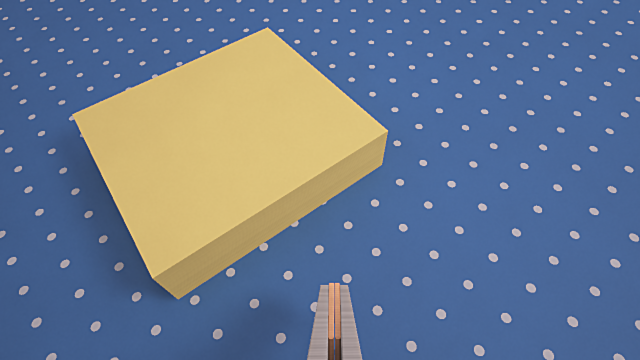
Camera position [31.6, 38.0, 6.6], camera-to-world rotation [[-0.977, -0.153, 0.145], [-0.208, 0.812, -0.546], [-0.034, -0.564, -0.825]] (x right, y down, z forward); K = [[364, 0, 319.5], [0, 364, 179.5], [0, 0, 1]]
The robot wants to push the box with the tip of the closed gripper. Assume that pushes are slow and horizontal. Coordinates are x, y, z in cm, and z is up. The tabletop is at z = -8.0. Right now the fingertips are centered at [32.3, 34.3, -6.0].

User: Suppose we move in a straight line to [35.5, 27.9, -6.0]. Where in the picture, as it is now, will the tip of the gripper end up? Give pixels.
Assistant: [289, 141]

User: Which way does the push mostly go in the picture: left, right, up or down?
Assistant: up

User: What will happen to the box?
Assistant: It slides, and turns counterclockwise by about 15° (seen from above).

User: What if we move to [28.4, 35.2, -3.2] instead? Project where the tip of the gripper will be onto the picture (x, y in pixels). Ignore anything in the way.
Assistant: [480, 329]

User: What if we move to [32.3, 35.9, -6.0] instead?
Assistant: [325, 344]

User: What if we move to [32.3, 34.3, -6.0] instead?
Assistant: [334, 297]
